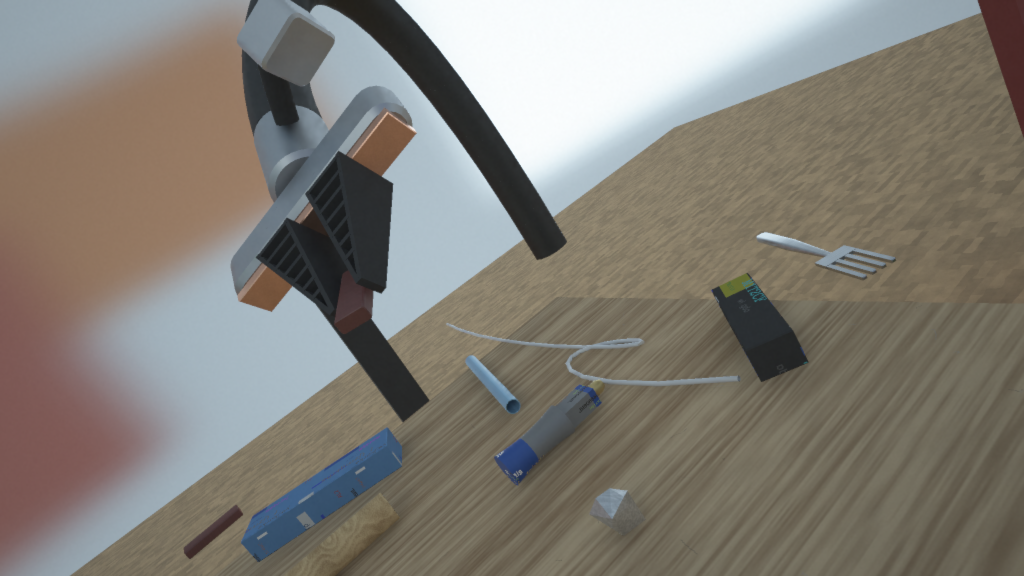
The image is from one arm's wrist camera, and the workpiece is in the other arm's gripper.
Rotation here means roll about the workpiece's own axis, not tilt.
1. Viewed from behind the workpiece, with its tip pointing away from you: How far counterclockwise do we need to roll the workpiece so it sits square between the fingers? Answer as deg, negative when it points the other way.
-18
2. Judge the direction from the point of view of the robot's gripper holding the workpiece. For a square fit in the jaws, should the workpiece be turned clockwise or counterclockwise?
clockwise
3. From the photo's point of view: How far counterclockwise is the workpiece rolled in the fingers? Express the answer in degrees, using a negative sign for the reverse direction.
-18
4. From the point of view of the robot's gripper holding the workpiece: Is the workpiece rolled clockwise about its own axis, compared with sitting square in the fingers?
no
